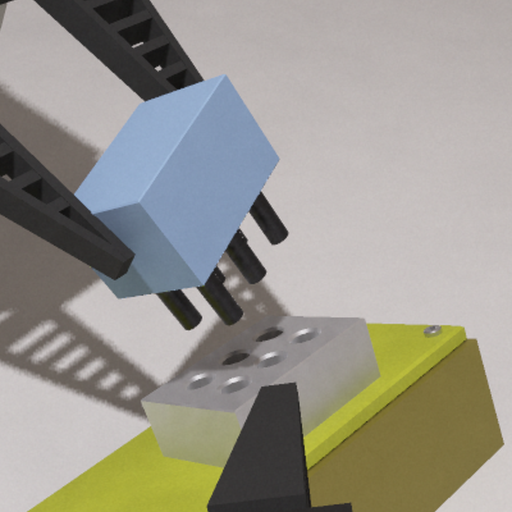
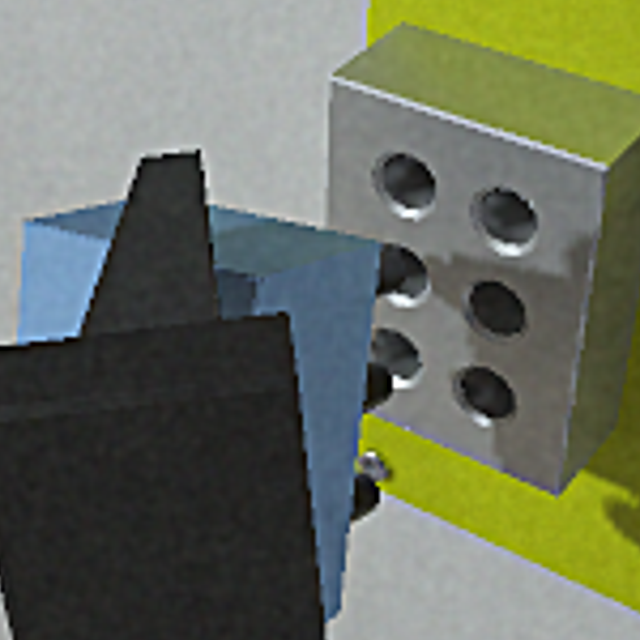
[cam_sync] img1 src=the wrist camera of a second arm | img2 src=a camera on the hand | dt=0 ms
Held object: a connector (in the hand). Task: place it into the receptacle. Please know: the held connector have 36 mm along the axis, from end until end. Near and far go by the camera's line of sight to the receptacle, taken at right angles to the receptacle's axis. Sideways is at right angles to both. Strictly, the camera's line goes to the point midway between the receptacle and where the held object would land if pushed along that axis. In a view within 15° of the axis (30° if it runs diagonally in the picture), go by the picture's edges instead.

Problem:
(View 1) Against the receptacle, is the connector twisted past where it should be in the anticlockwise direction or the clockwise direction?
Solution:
anticlockwise
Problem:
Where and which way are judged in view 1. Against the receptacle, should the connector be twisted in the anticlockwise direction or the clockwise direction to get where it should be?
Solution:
clockwise
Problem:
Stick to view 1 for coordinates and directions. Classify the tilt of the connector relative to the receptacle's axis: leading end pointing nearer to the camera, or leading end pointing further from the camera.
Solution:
Further
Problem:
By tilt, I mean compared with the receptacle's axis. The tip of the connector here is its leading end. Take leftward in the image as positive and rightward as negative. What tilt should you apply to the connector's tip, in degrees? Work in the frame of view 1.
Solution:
16°
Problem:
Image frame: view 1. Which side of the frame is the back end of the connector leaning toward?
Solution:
Left
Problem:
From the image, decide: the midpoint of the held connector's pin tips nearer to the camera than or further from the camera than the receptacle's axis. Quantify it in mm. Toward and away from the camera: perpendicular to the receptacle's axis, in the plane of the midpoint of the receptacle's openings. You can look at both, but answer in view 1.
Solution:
3 mm nearer
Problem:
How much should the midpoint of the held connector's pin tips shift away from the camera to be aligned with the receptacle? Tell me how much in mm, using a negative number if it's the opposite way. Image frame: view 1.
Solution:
3
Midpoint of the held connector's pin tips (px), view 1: [236, 279]
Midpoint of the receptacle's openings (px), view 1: [252, 358]
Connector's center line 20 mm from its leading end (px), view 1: [184, 209]
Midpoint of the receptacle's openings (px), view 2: [445, 293]
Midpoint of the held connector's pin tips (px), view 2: [322, 370]
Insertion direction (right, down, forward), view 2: [0.62, -0.48, 0.63]
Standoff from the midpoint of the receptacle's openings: 19 mm
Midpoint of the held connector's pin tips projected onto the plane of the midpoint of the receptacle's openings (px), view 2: [416, 281]
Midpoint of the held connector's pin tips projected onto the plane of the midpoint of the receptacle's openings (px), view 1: [263, 359]
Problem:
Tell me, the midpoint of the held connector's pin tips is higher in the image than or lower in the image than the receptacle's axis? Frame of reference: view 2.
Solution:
Higher
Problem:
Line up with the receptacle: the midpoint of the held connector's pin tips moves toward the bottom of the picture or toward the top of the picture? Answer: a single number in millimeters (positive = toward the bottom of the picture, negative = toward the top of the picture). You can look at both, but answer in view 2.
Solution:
3
